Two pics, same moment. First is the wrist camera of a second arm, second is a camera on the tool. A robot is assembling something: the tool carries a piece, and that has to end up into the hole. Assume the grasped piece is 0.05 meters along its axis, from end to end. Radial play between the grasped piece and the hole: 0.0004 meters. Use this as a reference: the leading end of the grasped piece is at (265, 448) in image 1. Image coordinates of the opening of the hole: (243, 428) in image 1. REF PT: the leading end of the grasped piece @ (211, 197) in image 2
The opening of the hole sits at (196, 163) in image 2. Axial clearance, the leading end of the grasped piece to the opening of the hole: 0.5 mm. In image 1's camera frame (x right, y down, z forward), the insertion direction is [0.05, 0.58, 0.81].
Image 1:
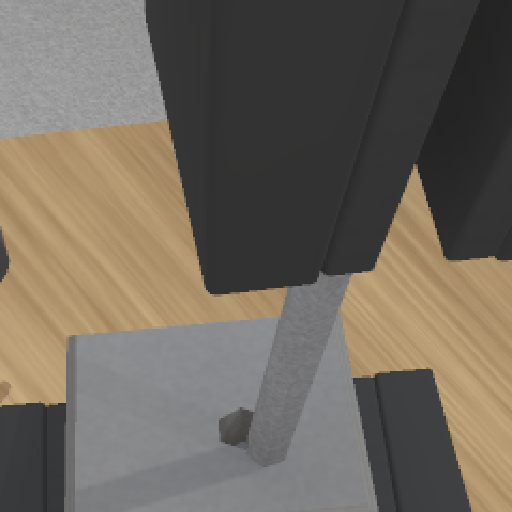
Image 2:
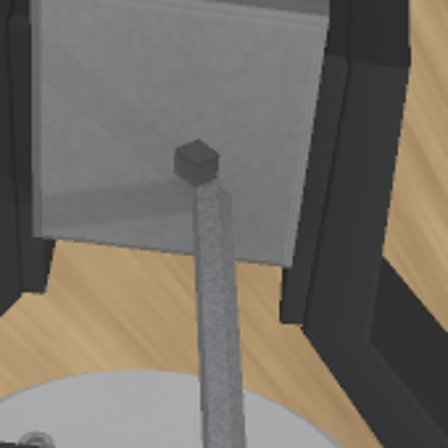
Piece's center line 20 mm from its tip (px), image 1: (310, 306)
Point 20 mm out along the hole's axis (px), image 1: (231, 220)
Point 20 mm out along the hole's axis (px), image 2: (177, 295)
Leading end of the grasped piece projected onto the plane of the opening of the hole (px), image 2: (211, 194)
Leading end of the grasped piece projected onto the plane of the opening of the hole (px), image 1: (265, 452)
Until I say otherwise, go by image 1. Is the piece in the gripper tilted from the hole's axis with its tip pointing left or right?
Left
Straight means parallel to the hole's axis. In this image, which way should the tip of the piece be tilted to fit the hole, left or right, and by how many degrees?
Right, 8 degrees
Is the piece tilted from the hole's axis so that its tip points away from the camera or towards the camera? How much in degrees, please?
Away, 15°
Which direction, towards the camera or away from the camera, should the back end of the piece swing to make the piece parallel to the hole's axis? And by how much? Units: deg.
Away, 15°
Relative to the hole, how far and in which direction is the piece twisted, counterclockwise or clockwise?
It's twisted 12° clockwise.
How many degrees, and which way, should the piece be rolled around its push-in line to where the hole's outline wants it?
12° counterclockwise.
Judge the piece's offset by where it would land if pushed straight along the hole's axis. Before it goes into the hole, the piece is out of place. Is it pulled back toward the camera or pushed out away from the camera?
Pulled back
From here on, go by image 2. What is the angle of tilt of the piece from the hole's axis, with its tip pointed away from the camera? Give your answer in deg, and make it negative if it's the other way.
-15
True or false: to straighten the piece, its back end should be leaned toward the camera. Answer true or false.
true
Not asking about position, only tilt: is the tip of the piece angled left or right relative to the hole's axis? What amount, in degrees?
Left, 8°
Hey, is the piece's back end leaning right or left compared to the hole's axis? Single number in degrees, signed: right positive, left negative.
8
